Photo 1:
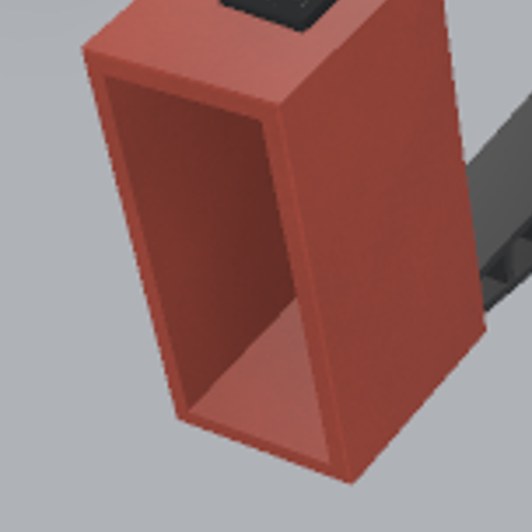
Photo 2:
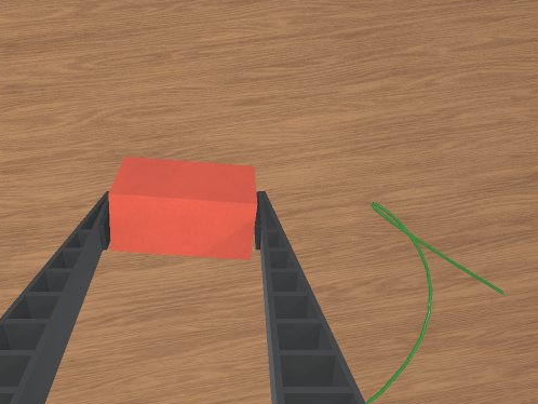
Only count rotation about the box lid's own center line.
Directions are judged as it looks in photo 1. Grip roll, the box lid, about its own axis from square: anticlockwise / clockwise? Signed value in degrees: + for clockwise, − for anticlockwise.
-5

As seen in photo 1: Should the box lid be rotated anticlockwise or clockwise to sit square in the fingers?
clockwise

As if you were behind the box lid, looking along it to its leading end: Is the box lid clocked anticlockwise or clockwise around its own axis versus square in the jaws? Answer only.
clockwise

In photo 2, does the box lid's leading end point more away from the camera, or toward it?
away

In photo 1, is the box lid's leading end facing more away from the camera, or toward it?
toward

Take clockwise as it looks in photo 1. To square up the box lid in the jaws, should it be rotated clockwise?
yes
